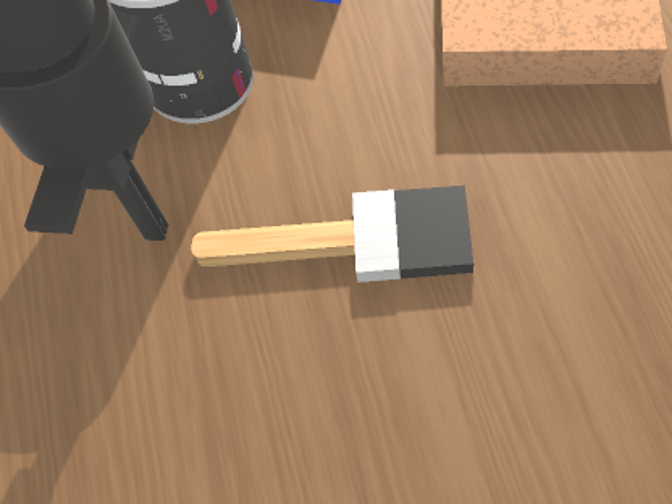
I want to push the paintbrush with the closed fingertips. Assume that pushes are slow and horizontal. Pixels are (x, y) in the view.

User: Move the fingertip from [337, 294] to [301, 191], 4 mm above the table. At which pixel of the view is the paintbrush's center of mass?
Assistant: [364, 236]

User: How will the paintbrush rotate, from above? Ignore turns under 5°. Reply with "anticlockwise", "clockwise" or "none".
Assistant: clockwise
